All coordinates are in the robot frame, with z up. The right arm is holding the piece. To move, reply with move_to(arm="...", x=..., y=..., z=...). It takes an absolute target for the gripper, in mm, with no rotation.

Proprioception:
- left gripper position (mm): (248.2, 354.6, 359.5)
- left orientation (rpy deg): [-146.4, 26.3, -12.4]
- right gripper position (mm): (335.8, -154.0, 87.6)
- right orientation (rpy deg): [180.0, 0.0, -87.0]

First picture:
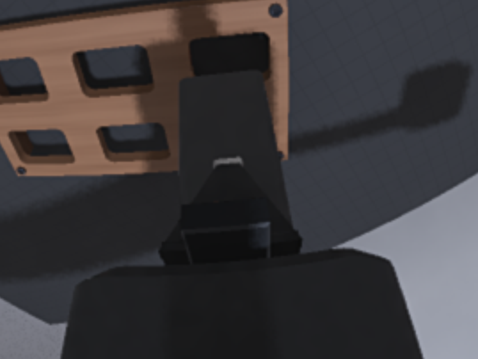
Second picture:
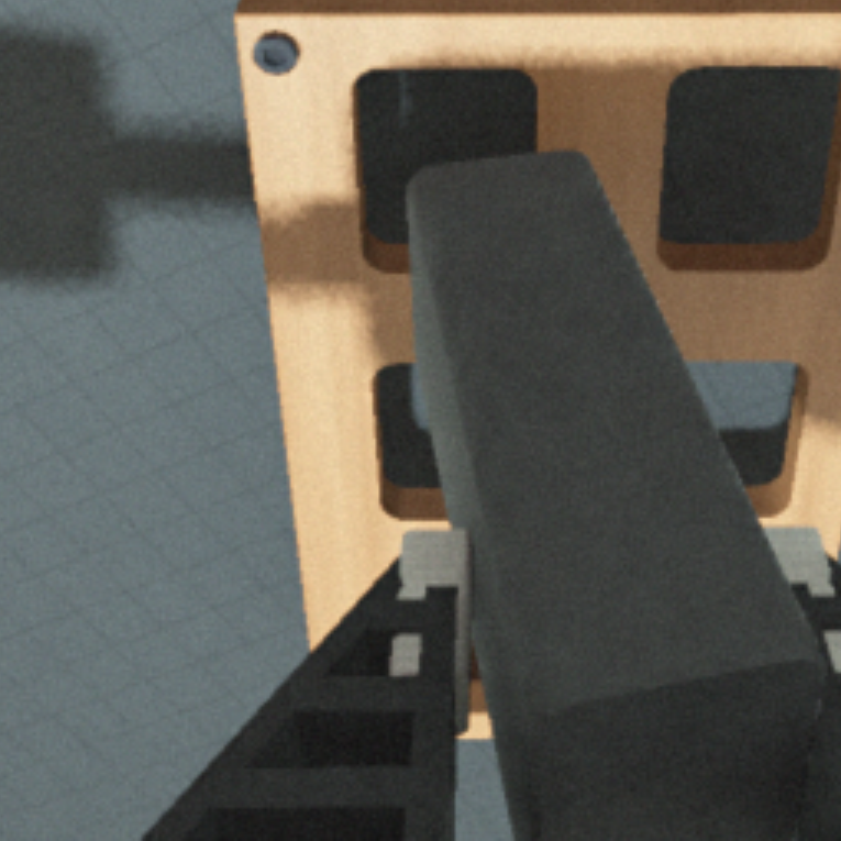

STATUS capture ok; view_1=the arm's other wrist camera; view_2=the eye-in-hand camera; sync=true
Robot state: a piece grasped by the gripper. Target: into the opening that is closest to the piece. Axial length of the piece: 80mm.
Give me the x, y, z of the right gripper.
(335.8, -154.0, 87.6)
